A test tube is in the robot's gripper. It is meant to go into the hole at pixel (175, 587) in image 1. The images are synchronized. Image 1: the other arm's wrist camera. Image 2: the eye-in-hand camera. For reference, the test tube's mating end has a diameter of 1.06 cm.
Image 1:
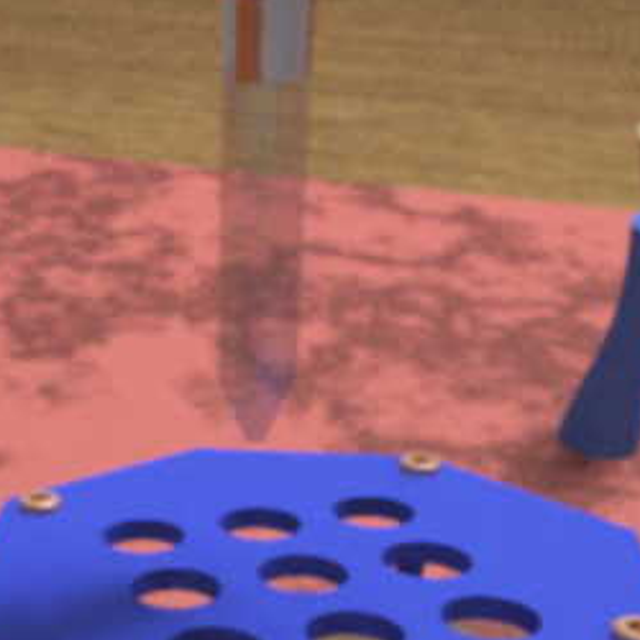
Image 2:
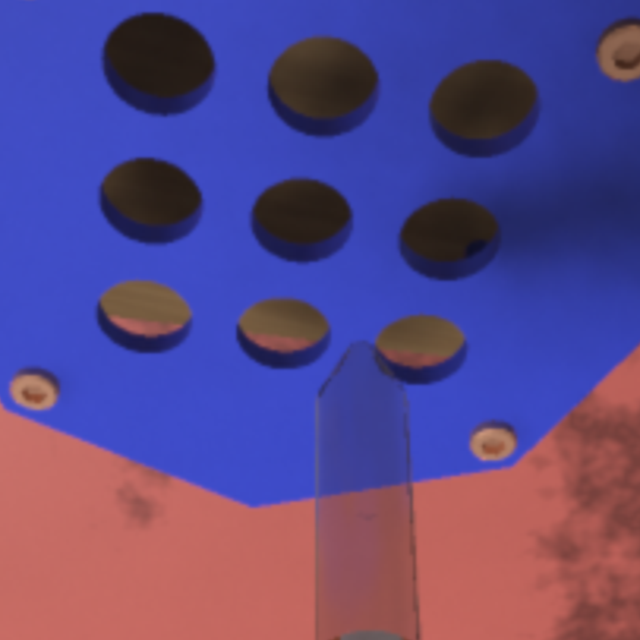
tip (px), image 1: (254, 439)
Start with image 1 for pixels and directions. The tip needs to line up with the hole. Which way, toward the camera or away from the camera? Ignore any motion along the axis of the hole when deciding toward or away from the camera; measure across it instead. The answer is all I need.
toward
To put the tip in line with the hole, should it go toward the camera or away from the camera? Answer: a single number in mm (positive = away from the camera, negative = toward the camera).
-4.5
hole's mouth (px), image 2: (449, 240)
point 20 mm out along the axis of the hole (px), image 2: (455, 347)
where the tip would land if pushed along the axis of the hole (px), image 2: (360, 236)
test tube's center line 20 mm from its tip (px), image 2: (363, 468)
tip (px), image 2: (360, 348)
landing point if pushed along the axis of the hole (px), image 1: (249, 575)
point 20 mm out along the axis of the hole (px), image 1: (176, 455)
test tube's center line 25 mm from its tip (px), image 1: (260, 257)
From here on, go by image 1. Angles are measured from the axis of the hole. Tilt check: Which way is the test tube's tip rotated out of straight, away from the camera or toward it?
The tip is rotated 2° away from the camera.
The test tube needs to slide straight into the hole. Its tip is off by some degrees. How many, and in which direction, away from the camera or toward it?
2 degrees, away from the camera.
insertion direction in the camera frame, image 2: [0.02, -0.80, 0.60]
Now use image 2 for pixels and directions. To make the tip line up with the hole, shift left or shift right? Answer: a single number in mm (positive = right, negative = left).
11.4
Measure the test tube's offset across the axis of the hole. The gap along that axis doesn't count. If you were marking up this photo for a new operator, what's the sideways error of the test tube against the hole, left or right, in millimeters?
Left, 11.4 mm
